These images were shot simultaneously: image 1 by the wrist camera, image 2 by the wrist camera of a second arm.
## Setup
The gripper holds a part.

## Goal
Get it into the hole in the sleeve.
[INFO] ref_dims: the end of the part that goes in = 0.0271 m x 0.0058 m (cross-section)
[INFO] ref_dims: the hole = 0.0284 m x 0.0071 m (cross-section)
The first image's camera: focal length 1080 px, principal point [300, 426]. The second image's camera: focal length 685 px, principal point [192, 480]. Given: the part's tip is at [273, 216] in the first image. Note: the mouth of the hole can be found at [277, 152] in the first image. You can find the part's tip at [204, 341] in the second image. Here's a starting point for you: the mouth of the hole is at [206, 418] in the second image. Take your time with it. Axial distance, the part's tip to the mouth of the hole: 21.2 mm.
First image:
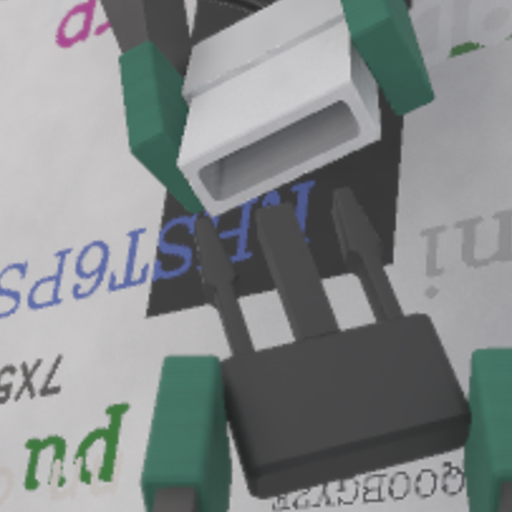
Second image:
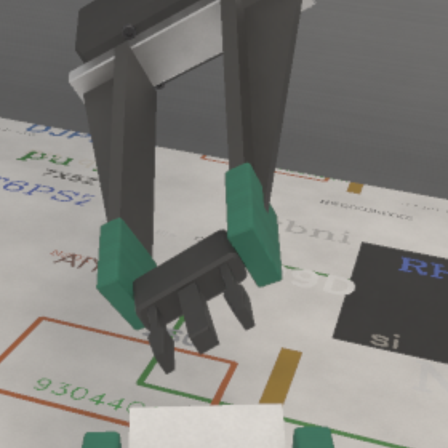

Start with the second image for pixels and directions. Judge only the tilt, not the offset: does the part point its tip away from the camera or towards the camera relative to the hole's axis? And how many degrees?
24 degrees towards

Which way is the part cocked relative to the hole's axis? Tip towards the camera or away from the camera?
towards

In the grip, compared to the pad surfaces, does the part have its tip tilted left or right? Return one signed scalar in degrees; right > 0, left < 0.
17

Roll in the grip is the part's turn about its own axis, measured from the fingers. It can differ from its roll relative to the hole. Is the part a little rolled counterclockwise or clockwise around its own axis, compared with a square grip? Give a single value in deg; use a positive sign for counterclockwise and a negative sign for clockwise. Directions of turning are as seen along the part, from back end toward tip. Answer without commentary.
-3

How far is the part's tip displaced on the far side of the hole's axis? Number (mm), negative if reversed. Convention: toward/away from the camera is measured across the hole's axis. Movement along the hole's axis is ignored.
0.0

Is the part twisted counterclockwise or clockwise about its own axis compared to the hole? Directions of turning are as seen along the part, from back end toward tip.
clockwise

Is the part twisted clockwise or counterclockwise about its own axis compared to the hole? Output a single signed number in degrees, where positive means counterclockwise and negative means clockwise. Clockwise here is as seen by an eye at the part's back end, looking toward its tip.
-25
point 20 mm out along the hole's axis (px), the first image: [273, 212]
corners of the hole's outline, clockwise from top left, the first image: [194, 171], [344, 97], [363, 134], [215, 204]
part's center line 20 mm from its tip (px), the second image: [194, 304]
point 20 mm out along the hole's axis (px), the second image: [204, 345]
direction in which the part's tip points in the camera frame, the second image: [0.12, 0.63, -0.76]
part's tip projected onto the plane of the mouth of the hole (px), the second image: [206, 418]
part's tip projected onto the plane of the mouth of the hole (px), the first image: [277, 152]
